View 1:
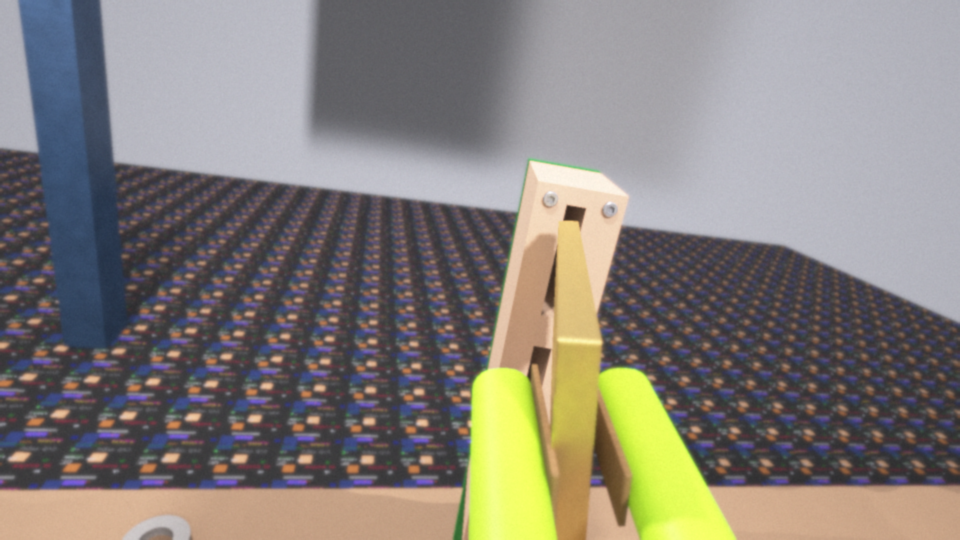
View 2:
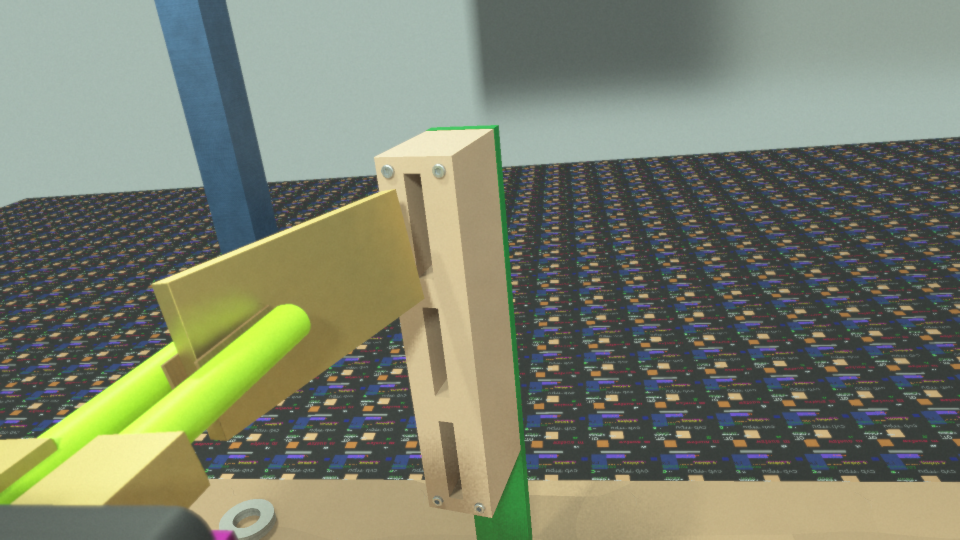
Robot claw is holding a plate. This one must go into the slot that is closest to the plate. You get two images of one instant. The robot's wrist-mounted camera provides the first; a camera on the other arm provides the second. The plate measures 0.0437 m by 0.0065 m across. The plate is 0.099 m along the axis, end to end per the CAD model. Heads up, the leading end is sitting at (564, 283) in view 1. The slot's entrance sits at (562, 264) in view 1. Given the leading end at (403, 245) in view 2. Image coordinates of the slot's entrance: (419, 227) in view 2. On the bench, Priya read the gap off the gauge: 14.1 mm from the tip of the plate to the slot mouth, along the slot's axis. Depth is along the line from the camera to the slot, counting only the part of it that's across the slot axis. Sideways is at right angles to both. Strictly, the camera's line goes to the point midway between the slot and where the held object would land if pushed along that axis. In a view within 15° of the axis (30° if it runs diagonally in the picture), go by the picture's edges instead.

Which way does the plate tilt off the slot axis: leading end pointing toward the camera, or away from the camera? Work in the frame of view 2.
Toward
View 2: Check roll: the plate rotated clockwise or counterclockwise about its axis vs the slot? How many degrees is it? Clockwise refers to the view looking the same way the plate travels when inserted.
Counterclockwise, 9.6°
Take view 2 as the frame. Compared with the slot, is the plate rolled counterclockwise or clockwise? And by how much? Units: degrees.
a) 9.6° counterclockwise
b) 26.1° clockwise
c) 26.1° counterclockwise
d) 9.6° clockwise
a
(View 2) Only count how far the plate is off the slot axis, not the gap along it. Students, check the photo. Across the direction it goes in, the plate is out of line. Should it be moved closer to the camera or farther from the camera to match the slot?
Closer
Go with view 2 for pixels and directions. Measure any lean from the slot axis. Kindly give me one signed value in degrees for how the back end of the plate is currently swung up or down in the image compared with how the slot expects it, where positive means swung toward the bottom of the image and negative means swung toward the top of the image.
-6.6°
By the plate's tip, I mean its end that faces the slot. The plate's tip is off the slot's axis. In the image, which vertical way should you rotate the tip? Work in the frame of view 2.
Up
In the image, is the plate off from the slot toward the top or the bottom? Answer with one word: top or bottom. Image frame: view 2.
bottom
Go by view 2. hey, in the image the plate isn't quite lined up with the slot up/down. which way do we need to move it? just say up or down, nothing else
up
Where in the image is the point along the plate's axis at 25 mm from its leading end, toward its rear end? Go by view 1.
(565, 307)
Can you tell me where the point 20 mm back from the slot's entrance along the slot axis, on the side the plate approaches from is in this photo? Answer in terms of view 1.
(569, 283)
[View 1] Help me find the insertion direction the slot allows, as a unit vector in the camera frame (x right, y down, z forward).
[0.03, -0.34, 0.94]
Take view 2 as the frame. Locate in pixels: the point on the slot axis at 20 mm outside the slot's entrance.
(397, 245)
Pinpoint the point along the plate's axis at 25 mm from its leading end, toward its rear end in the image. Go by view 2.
(364, 267)
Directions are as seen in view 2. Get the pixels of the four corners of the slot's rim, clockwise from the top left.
(403, 173), (420, 173), (434, 279), (418, 278)
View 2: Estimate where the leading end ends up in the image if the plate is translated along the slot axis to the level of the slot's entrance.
(418, 233)
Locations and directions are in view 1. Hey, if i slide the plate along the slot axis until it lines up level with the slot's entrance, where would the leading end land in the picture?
(560, 269)
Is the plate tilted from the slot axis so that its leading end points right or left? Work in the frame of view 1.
Right
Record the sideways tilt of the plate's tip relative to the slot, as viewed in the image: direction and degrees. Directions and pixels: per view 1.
Right, 4.8°
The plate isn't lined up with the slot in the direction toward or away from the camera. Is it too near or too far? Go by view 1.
Too far
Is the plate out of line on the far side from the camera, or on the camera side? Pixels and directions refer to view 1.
On the far side from the camera, 1.6 mm.
